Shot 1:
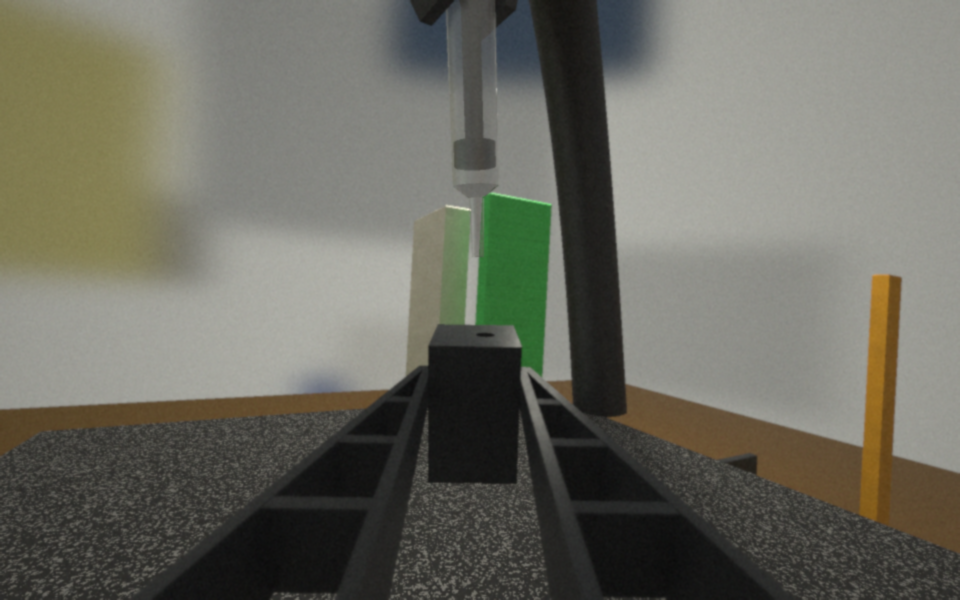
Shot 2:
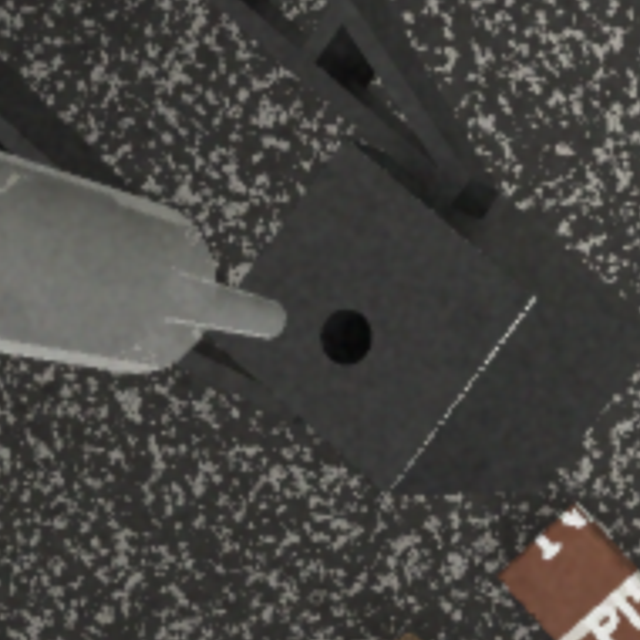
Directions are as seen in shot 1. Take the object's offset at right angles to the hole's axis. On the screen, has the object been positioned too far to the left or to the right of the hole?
It has been positioned too far to the left.
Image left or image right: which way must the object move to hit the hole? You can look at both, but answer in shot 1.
Image right
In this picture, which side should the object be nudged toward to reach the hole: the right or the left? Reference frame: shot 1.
It should be nudged toward the right.
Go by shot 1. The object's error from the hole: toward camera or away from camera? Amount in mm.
Away from camera, 3.2 mm.
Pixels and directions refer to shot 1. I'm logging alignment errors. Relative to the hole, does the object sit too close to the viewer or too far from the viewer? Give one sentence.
It sits too far from the viewer.
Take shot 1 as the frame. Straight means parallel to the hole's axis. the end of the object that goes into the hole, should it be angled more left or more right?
left
